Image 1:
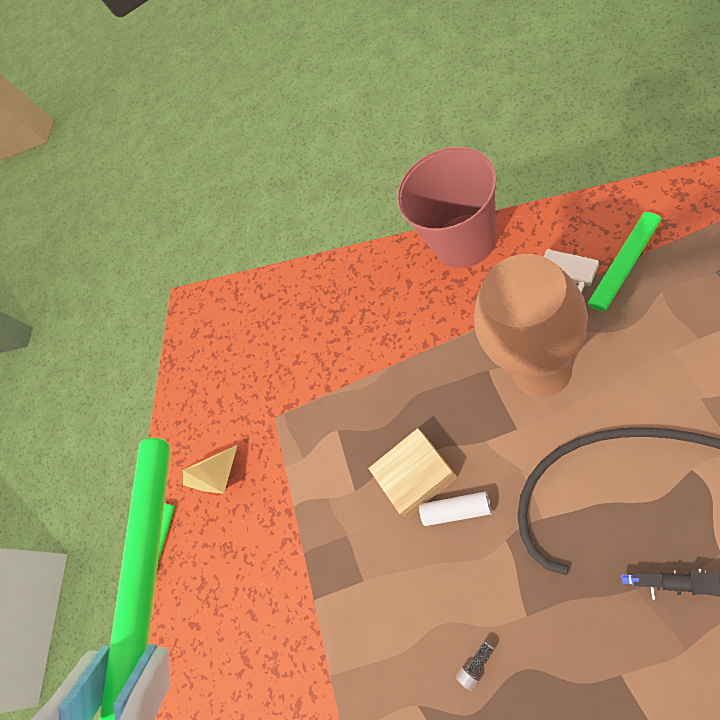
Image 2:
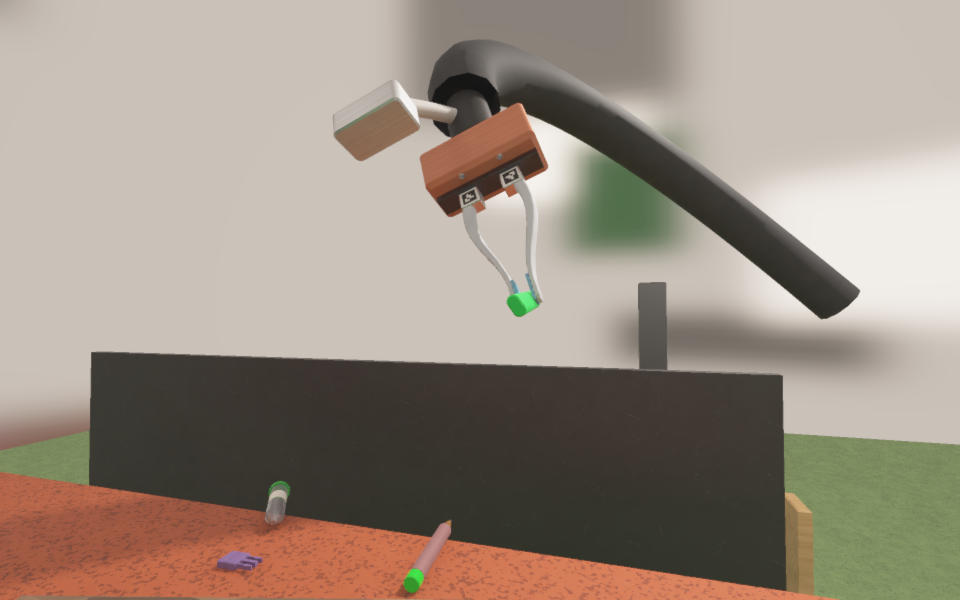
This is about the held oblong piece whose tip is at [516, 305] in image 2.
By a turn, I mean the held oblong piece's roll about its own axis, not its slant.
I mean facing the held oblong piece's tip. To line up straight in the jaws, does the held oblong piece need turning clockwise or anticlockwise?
clockwise
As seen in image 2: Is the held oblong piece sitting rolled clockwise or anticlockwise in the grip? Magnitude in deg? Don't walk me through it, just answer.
anticlockwise, 12 degrees
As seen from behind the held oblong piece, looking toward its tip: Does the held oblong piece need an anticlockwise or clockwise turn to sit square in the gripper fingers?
anticlockwise
